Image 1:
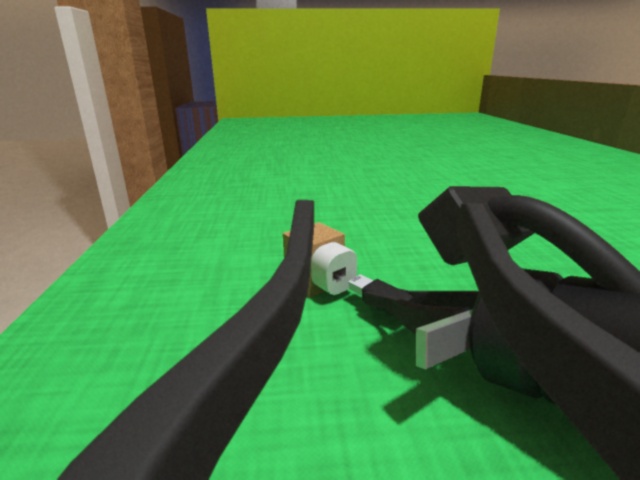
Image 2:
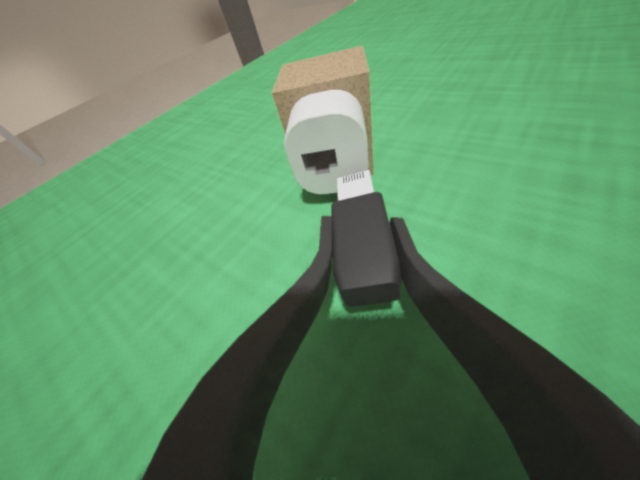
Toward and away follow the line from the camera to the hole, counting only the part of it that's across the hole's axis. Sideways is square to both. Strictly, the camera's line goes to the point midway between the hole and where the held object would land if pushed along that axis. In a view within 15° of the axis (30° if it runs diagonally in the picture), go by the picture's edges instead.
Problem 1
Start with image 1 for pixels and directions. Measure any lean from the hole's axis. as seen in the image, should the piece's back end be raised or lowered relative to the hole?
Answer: it should be lowered.
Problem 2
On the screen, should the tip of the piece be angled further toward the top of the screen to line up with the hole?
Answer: Yes
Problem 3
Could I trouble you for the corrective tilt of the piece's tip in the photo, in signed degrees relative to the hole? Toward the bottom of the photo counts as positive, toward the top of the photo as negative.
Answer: -2°
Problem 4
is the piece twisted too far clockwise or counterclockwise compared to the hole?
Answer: counterclockwise
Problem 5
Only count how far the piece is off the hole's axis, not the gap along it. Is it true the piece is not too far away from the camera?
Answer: No
